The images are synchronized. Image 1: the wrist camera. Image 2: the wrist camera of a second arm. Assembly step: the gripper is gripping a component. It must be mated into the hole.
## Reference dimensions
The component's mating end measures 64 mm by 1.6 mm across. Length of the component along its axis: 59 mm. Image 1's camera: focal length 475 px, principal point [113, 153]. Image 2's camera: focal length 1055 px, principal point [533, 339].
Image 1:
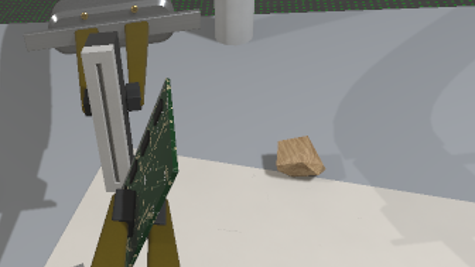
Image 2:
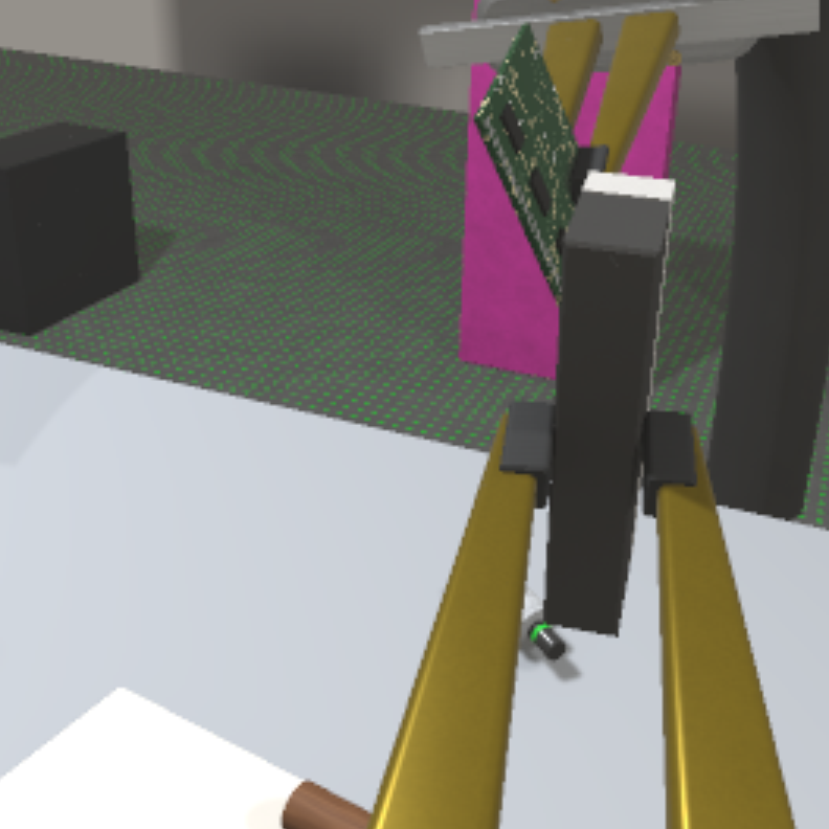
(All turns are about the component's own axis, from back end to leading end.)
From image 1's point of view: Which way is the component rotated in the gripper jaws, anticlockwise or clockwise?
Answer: Clockwise
